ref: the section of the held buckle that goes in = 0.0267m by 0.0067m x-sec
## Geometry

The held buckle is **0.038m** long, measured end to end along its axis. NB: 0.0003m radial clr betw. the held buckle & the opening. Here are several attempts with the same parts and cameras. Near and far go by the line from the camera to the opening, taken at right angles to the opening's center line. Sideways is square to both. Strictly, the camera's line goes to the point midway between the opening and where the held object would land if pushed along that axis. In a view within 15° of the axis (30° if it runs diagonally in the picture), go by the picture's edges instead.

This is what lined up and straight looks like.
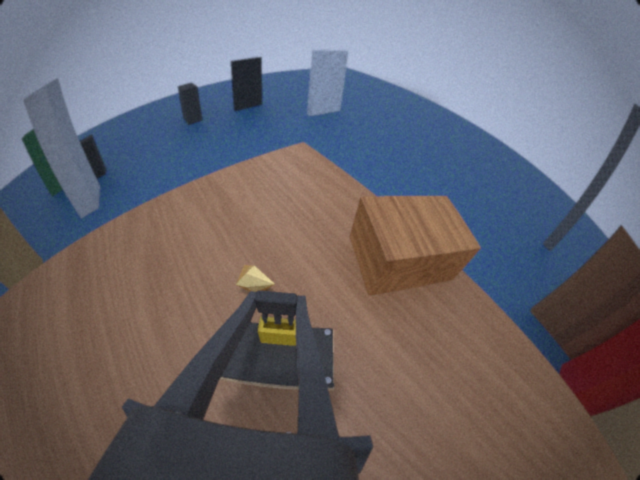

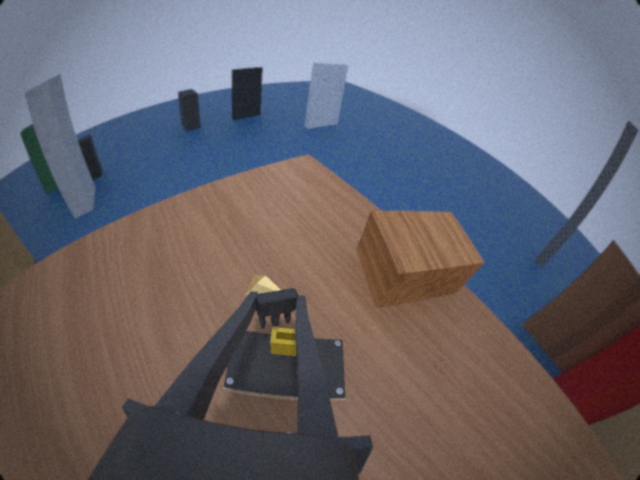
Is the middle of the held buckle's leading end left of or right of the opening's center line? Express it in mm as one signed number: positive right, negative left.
-15.0

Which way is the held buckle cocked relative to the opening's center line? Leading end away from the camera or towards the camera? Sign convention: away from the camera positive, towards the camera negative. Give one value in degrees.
-3

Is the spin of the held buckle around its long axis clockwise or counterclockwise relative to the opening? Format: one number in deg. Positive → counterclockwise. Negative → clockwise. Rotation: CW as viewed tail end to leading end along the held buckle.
23

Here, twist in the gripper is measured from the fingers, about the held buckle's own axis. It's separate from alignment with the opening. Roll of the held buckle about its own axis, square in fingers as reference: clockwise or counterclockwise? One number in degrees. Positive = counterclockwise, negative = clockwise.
23

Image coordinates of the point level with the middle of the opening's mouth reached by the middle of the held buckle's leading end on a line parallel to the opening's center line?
[274, 330]

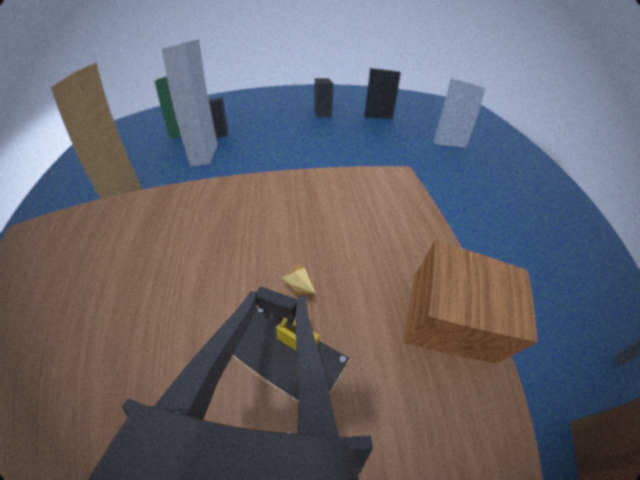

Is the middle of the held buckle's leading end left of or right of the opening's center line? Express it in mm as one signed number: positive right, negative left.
-15.6

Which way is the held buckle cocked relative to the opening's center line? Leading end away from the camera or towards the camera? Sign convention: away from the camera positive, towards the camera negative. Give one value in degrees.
1

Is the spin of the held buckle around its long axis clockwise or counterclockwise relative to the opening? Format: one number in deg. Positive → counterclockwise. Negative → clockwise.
13

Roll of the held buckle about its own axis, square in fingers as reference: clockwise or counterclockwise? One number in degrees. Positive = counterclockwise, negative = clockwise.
-18

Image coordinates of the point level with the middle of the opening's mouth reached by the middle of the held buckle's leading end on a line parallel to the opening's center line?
[279, 326]

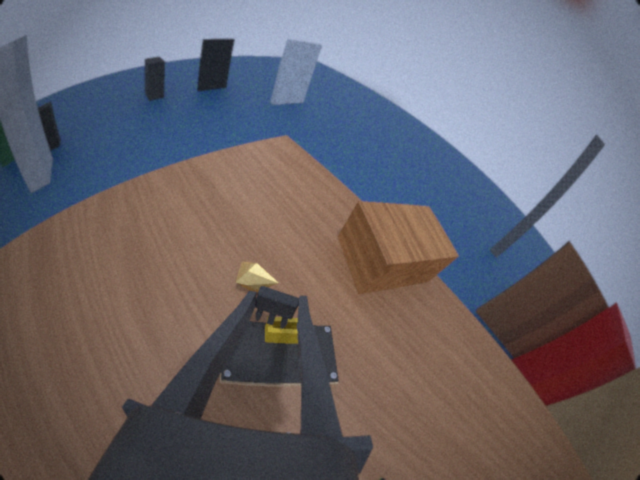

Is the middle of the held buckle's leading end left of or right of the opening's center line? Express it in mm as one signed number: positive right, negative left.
-15.3

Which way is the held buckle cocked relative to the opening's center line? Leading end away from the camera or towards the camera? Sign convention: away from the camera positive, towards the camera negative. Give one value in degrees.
-5

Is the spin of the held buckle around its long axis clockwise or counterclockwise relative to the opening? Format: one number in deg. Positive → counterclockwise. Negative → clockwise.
-15

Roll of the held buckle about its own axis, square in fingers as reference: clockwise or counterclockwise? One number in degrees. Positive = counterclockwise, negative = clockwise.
-7

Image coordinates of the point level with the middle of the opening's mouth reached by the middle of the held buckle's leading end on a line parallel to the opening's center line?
[269, 325]

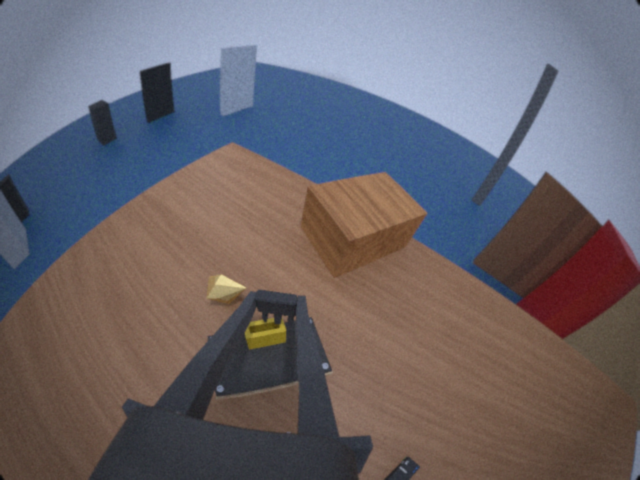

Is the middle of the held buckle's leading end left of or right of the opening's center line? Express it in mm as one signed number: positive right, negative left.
12.3

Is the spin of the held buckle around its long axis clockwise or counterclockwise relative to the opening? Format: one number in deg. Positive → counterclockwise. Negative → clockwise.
-23

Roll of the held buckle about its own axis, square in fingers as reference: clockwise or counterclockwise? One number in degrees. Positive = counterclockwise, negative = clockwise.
-4

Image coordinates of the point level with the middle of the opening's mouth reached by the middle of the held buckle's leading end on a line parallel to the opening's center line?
[278, 325]

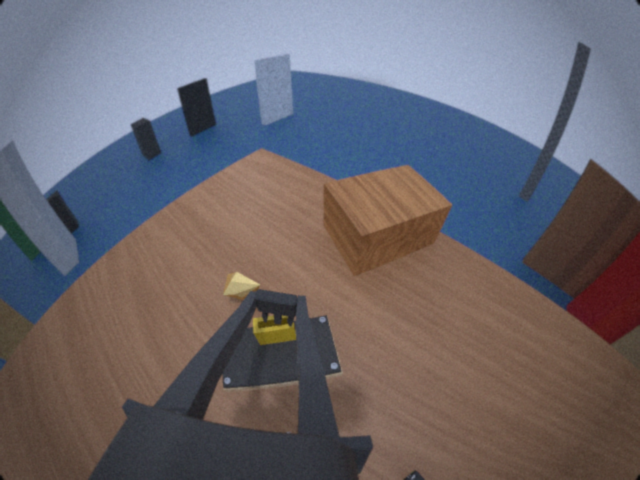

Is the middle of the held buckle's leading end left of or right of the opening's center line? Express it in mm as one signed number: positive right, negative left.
5.1

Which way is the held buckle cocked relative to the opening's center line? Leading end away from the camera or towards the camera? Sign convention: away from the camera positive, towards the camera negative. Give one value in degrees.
4

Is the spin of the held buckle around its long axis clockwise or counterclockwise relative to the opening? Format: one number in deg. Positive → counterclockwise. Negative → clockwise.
-17

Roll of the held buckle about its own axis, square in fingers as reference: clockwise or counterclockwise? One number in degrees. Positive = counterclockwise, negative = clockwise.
-5

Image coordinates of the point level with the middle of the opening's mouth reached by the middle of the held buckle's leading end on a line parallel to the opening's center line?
[279, 325]

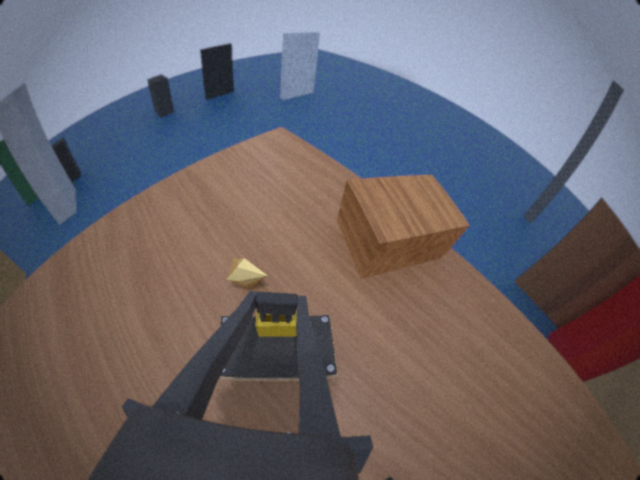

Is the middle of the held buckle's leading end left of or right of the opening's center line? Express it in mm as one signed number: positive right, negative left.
-1.0

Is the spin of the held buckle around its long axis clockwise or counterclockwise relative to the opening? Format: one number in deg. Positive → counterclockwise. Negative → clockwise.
-2

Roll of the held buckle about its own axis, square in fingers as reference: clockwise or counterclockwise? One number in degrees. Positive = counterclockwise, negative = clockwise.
5

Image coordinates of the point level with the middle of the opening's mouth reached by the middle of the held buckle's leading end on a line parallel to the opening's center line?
[275, 320]

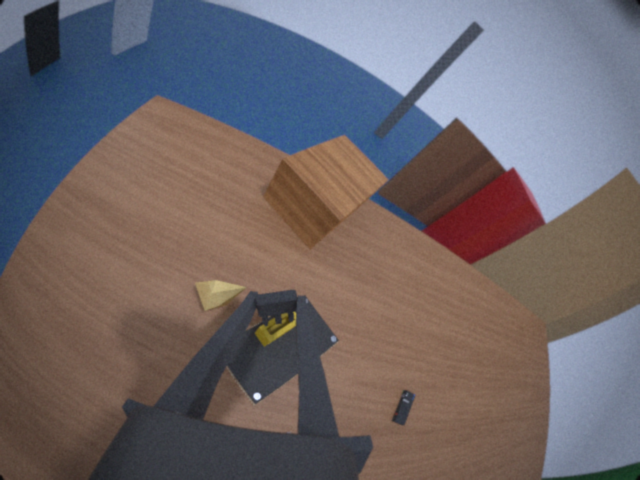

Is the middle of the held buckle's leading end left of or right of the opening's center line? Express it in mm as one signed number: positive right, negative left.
-3.6

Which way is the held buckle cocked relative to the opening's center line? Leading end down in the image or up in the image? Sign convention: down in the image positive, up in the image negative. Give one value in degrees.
11

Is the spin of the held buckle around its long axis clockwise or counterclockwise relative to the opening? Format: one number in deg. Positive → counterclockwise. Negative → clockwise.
-28

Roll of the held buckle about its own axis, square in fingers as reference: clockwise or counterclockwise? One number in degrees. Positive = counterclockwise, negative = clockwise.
16

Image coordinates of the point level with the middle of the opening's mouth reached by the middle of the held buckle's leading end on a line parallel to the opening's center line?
[277, 322]
